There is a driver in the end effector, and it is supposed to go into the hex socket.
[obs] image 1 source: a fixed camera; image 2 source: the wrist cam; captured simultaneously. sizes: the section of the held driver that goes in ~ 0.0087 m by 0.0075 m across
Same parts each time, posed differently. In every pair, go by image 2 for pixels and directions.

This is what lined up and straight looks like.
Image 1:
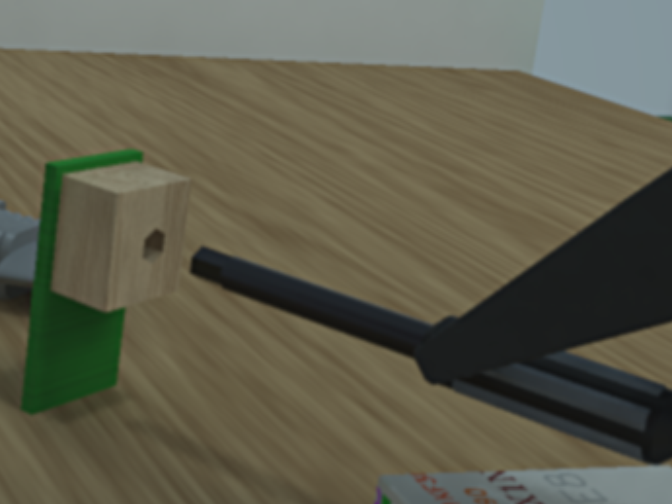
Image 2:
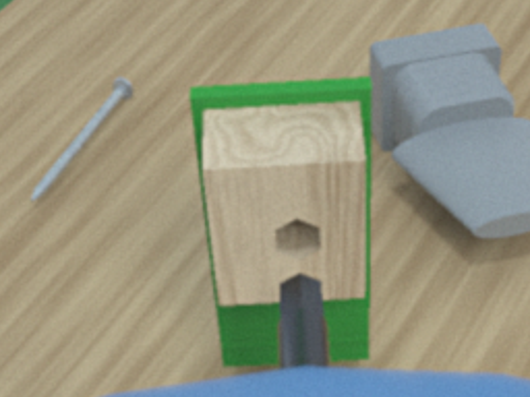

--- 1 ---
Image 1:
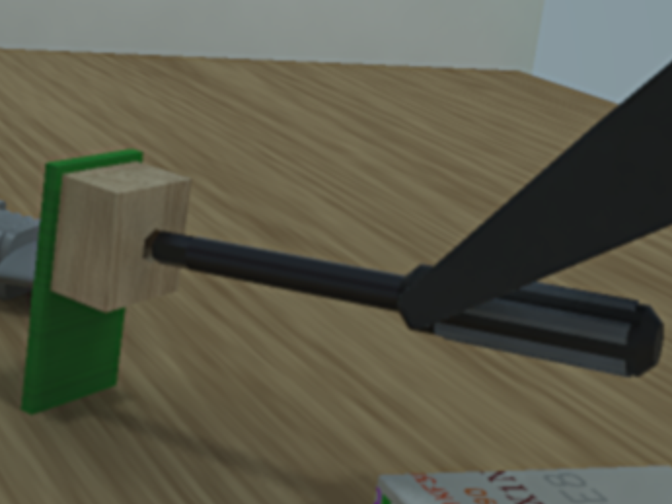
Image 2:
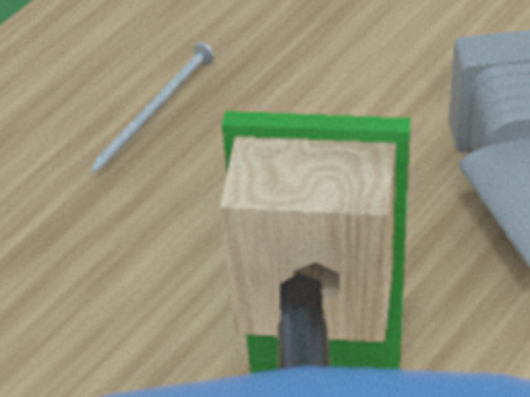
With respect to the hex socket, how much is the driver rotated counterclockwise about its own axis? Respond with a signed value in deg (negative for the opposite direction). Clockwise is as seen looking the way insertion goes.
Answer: 0.0
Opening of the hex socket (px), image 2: (316, 281)
